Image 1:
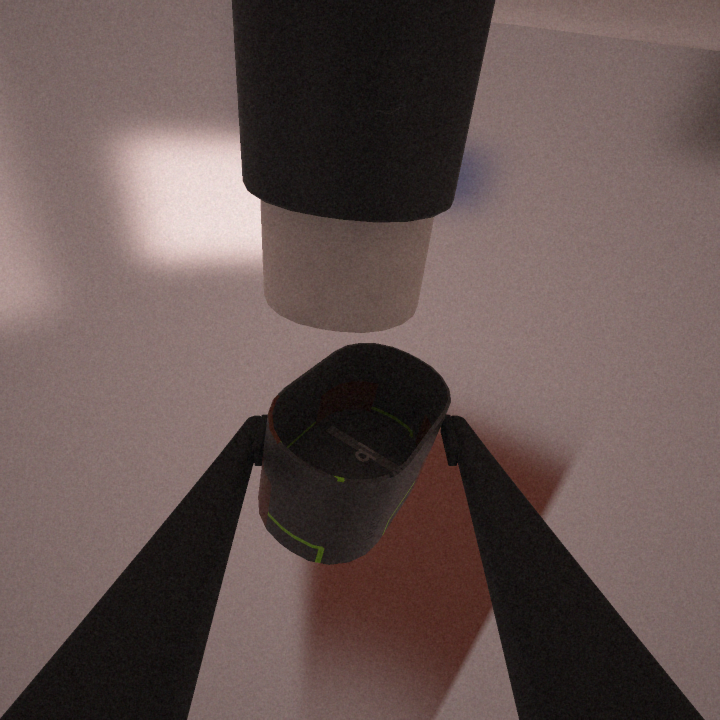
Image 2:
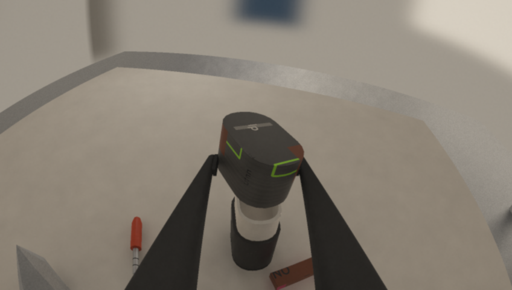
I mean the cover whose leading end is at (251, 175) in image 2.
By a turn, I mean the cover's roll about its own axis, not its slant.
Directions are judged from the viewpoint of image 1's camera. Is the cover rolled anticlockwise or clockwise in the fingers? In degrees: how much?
Clockwise, 31°
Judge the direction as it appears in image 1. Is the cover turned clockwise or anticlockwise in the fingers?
Clockwise
